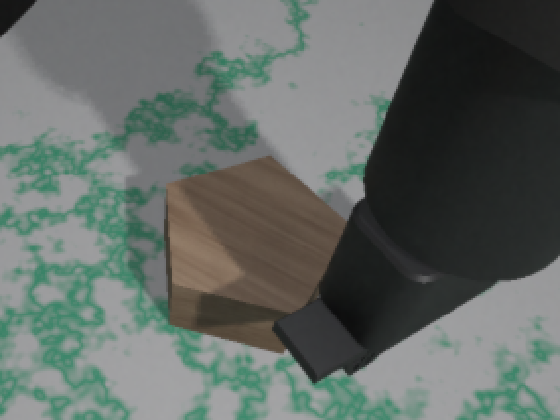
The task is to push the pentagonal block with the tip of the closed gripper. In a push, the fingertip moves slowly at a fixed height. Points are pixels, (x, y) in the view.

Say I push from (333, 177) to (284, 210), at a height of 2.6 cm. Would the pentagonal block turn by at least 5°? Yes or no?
No
